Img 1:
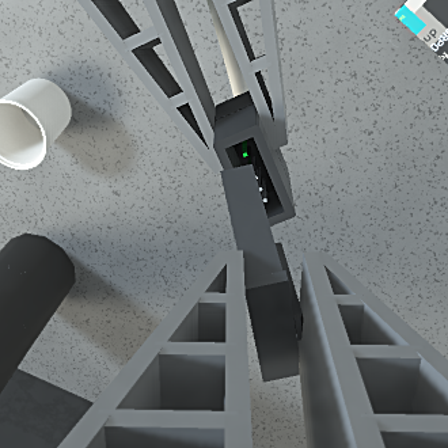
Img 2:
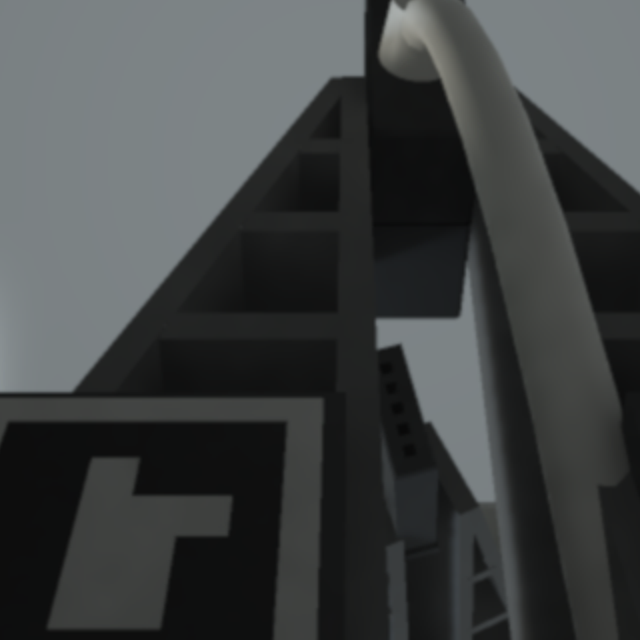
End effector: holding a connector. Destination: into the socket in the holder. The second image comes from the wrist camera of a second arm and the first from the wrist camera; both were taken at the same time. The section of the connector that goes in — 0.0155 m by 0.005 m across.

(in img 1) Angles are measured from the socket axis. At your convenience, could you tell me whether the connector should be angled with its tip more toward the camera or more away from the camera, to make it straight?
Away

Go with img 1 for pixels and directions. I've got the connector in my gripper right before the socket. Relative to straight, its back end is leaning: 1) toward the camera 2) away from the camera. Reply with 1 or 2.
2

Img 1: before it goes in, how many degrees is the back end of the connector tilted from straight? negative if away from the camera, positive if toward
-9°

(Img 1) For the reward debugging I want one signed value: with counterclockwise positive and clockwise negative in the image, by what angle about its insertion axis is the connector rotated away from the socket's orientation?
-13°

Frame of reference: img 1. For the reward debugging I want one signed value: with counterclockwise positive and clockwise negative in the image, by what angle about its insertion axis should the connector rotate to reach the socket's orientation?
13°

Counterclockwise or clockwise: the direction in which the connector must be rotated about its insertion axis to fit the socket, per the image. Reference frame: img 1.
counterclockwise

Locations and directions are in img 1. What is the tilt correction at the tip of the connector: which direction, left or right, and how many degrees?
Right, 7°

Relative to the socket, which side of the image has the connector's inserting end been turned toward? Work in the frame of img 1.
Left

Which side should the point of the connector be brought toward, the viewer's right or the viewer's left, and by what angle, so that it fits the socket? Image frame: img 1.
The viewer's right, 7°

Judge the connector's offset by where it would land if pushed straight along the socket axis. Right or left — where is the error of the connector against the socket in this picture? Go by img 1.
Left

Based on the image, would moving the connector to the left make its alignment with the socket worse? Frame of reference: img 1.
Yes

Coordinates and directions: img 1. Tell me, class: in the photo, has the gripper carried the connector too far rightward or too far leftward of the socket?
It has carried it too far leftward.

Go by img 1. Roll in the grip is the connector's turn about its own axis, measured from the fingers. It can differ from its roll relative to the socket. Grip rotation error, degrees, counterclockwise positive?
+11°

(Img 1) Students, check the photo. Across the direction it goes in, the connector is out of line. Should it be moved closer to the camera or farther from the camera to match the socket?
Farther
